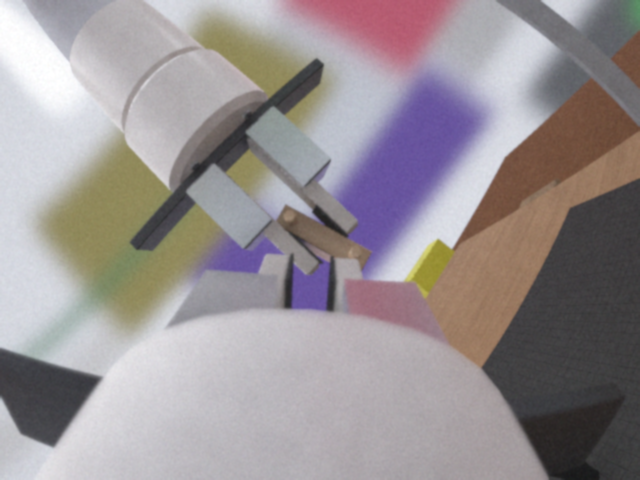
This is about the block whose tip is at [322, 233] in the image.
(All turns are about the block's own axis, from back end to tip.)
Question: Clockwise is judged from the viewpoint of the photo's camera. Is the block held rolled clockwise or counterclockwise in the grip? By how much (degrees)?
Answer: 14 degrees counterclockwise
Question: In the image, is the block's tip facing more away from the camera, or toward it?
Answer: Toward
